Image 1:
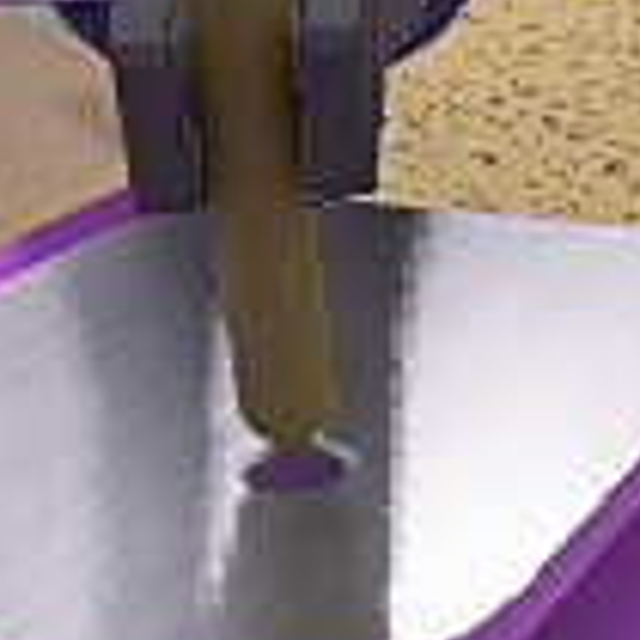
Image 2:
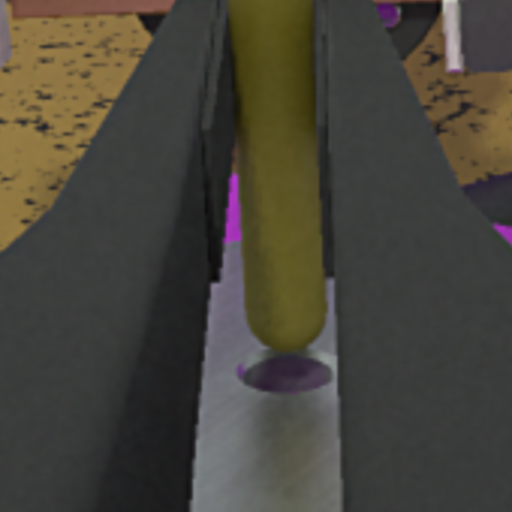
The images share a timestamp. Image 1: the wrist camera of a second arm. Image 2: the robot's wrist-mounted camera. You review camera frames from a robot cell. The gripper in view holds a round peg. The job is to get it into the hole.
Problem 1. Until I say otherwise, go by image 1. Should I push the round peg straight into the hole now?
Yes. It's lined up and straight, so slide it straight in.

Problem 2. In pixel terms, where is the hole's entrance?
(295, 465)

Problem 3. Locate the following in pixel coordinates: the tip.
(291, 440)

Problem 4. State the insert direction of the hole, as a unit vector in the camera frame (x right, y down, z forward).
[0.04, 0.89, 0.46]

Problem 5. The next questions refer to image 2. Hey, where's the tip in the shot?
(288, 347)

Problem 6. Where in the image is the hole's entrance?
(288, 369)

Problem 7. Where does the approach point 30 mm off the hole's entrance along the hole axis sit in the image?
(272, 69)

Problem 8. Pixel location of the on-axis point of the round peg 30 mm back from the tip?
(272, 45)

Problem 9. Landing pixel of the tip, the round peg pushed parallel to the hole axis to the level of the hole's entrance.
(289, 369)

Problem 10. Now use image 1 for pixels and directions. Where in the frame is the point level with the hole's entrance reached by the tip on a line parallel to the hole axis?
(294, 465)
